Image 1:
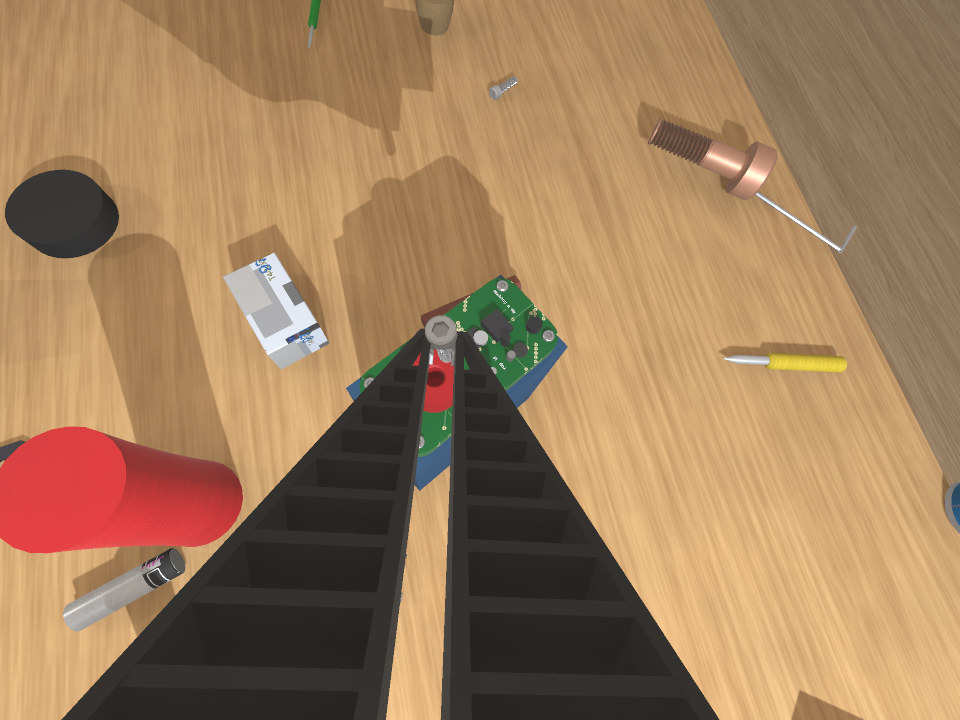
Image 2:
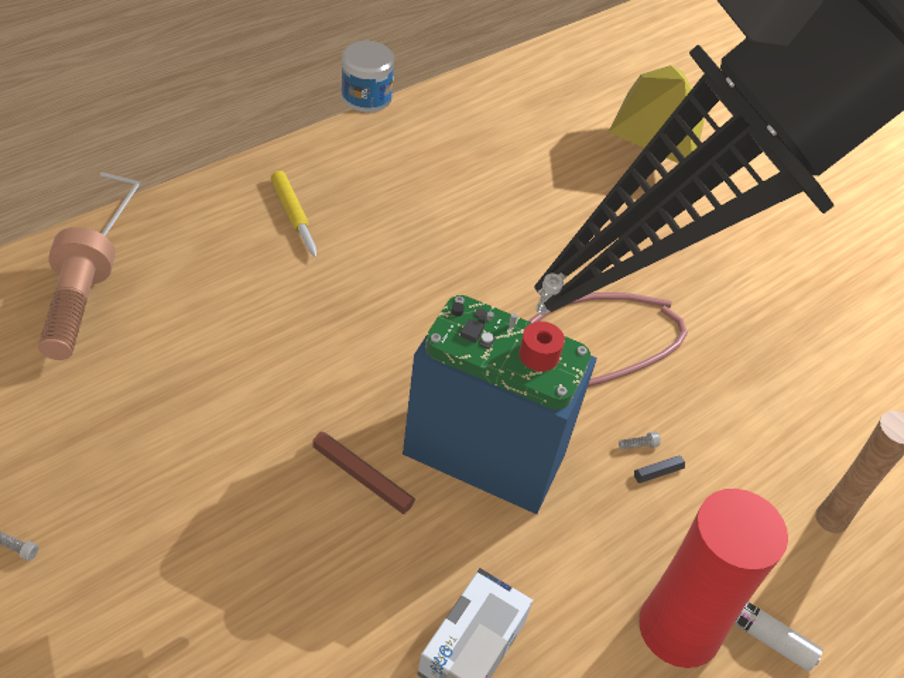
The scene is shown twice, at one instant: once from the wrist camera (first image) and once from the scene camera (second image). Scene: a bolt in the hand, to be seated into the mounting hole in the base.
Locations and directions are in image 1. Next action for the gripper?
Swing the bolt's rear end 6.6° right and 2.2° away from the camera, pivoting on its bottom. Move the bolt 3.9 mm left and 2.7 mm towards the camera. Then push it straight in.
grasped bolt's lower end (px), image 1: (447, 354)
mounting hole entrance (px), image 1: (434, 376)
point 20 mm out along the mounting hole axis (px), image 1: (435, 358)
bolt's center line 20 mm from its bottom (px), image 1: (441, 334)
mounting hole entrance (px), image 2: (543, 337)
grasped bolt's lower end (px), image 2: (541, 310)
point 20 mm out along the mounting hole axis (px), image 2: (550, 311)
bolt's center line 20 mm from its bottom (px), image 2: (551, 286)
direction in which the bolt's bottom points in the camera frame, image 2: [-0.18, 0.55, 0.81]
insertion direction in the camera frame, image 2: [-0.10, 0.64, 0.77]
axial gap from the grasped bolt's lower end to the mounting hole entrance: 17.4 mm
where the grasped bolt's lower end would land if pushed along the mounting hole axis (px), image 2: (535, 332)
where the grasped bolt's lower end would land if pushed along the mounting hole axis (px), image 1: (445, 370)
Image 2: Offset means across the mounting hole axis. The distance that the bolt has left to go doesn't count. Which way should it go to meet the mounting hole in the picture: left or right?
Right
